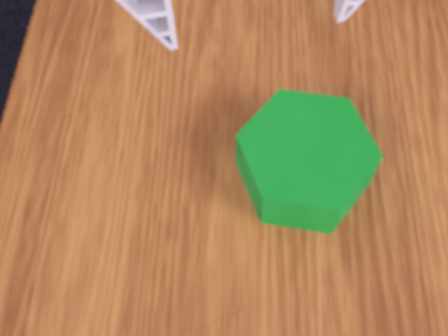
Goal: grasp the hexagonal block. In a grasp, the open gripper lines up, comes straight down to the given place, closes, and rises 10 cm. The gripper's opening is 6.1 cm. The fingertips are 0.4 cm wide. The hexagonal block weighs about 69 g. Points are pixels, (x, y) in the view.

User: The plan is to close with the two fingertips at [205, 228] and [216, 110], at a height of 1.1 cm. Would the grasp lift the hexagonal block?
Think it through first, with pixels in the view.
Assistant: Way in: clear.
Between the pads: nothing. They close 0.9 cm to the side of it.
Answer: No
